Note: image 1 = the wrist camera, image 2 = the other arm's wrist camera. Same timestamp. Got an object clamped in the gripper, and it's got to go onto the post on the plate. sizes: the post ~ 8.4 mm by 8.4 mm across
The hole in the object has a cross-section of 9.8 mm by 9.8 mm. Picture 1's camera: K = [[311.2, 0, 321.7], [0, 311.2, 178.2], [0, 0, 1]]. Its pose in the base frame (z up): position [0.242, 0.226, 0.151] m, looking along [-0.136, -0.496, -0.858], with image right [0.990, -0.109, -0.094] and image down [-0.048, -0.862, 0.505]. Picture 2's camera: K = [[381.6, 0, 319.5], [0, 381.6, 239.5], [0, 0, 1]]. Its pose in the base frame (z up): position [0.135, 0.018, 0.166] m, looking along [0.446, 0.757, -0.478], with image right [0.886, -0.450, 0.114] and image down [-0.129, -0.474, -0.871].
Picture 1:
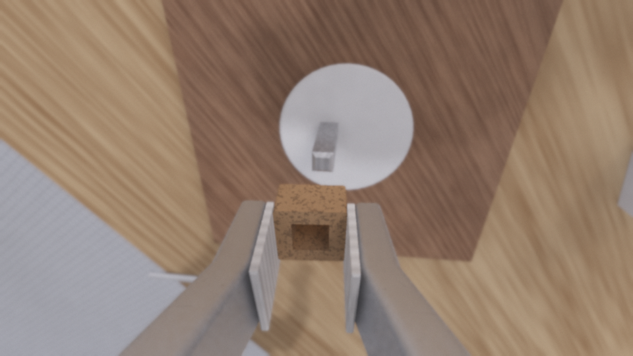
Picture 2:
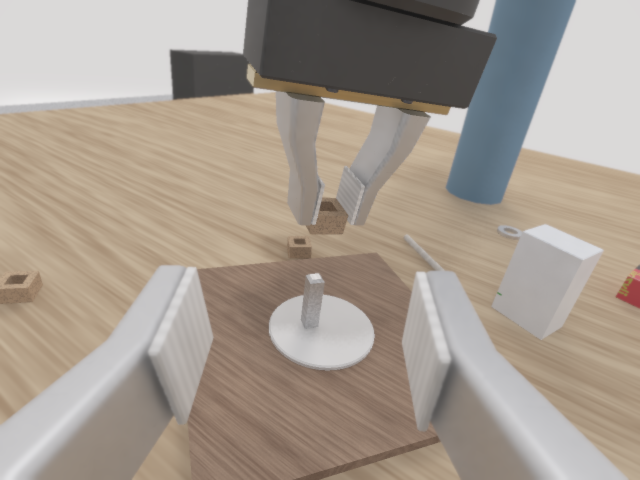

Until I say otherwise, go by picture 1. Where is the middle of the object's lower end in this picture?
[312, 209]
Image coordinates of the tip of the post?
[322, 163]
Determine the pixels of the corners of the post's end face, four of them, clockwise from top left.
[315, 157], [329, 158], [329, 170], [315, 169]
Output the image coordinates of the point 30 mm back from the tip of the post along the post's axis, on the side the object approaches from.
[312, 210]
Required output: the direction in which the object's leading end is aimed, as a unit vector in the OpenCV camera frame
[0.03, -0.59, 0.81]
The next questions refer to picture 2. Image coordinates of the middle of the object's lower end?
[321, 224]
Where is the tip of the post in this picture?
[315, 276]
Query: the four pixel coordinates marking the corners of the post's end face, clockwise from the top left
[309, 274], [318, 273], [321, 278], [312, 279]
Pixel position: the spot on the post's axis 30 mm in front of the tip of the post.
[321, 229]
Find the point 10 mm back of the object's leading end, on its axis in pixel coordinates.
[325, 208]
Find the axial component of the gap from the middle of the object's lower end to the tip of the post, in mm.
32 mm
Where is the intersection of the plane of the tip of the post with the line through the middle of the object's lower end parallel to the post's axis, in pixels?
[314, 274]
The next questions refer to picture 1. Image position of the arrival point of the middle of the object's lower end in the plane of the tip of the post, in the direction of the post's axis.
[322, 160]
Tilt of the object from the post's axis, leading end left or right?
left
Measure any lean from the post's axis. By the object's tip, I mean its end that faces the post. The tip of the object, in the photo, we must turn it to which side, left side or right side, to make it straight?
right
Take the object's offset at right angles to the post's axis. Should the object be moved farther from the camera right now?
Yes
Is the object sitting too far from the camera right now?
No
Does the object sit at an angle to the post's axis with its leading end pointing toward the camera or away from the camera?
toward
